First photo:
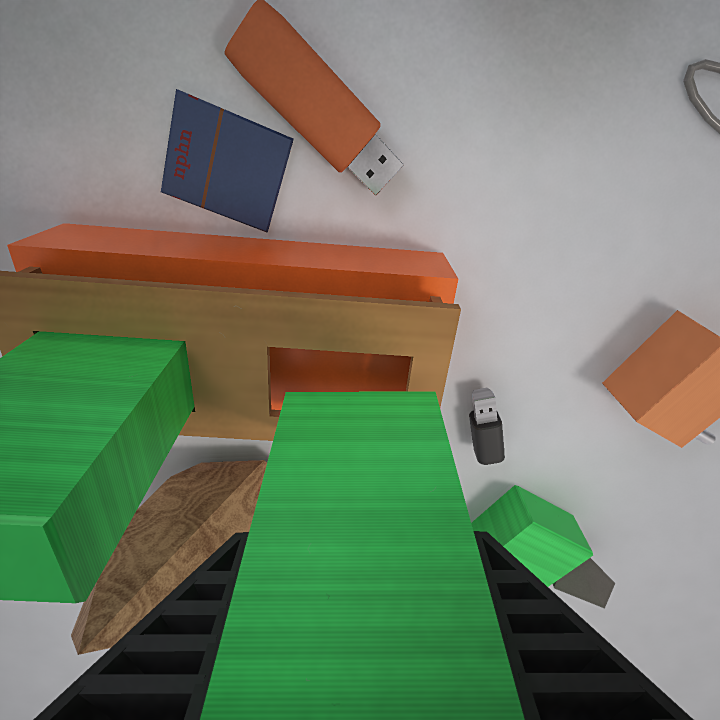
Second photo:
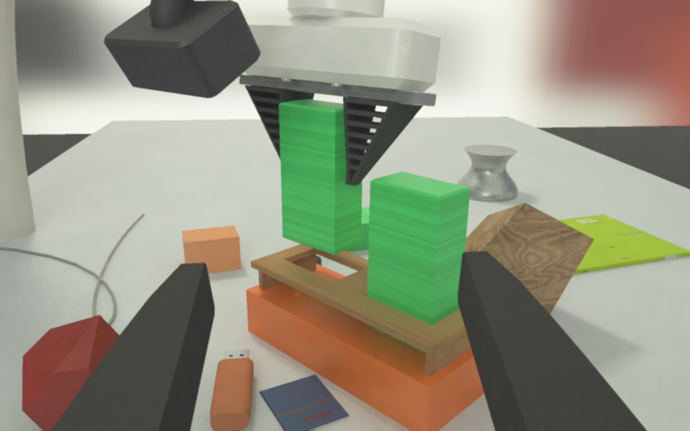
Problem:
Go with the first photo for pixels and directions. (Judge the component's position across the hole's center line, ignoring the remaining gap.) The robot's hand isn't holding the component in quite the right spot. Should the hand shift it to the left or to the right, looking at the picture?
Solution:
It should shift it to the left.

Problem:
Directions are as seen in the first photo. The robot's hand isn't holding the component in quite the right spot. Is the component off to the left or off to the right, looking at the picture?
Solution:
It's off to the right.

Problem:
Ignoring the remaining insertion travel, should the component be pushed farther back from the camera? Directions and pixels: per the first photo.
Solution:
No.

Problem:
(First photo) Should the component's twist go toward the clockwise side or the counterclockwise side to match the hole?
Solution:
clockwise

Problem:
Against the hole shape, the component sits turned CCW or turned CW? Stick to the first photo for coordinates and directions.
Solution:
CCW

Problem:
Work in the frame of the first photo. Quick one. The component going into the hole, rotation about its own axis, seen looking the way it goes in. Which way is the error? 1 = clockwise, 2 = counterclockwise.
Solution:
2
